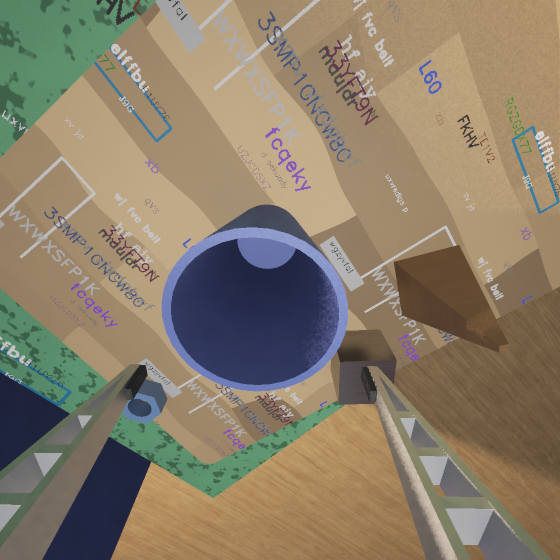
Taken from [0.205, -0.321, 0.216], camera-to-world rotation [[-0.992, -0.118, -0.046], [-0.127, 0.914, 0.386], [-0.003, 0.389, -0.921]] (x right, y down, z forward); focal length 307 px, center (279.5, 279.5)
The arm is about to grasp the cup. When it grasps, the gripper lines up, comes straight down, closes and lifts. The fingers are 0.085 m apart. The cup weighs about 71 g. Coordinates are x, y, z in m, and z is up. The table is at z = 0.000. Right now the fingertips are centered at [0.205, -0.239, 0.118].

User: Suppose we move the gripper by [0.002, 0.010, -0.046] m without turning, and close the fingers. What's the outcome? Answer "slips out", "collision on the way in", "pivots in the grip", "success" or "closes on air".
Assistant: slips out

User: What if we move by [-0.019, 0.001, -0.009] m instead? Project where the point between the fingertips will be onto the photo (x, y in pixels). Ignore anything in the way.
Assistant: [298, 362]

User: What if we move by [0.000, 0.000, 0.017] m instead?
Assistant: [250, 403]

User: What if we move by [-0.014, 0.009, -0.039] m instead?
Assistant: [284, 338]

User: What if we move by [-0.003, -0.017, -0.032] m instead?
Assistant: [269, 298]
